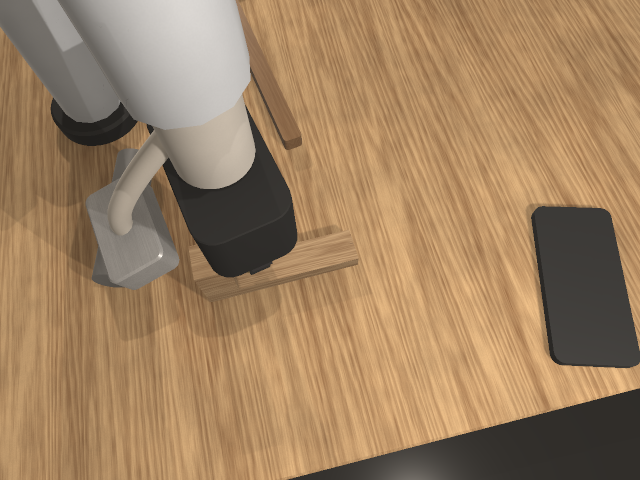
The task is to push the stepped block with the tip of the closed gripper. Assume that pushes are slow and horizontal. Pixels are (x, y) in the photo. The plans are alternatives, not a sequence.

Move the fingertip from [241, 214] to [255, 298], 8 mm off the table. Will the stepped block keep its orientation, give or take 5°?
No.

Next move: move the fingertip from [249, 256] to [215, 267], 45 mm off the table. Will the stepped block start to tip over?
No

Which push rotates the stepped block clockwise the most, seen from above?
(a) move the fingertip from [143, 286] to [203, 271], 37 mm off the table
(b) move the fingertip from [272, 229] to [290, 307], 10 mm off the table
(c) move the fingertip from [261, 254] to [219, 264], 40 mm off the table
(b)

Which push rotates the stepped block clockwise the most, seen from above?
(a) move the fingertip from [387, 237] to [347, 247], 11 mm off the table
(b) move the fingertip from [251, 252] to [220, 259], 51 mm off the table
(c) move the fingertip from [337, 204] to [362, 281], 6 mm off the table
(c)

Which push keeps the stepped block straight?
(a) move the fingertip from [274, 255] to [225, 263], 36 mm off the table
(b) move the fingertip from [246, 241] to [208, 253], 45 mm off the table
(a)
